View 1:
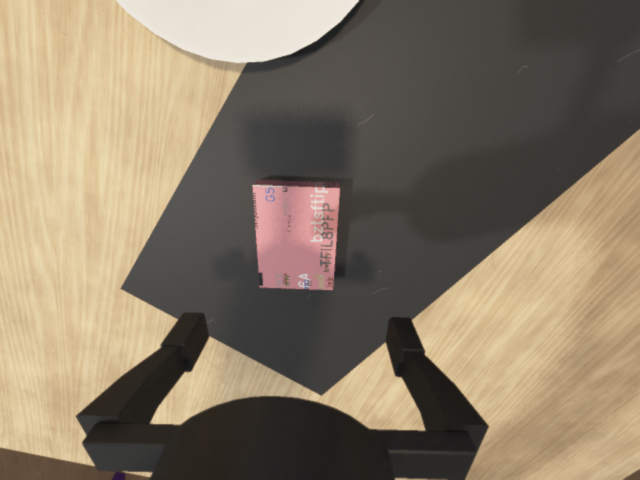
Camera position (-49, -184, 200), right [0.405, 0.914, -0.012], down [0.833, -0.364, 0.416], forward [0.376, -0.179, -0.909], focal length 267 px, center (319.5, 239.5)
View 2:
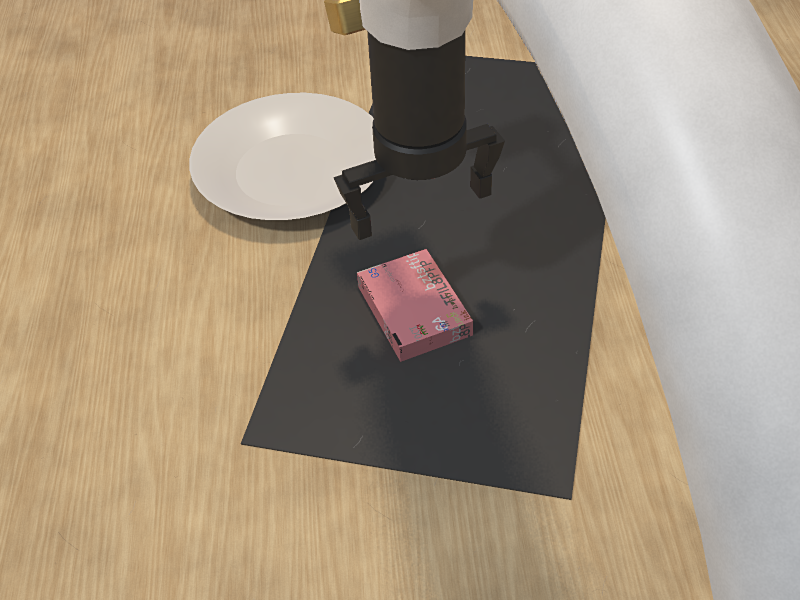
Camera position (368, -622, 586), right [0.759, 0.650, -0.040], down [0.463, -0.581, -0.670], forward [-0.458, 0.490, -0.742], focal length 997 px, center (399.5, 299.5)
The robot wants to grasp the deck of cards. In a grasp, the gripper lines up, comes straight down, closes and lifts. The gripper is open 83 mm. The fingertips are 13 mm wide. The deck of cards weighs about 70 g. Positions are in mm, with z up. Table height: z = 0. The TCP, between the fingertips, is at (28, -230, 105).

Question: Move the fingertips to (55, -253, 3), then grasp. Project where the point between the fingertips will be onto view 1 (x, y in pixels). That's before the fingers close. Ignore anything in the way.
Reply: (298, 274)

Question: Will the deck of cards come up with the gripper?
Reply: Yes.

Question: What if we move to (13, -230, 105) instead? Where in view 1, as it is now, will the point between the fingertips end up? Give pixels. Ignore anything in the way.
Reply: (282, 304)

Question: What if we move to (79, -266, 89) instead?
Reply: (283, 386)
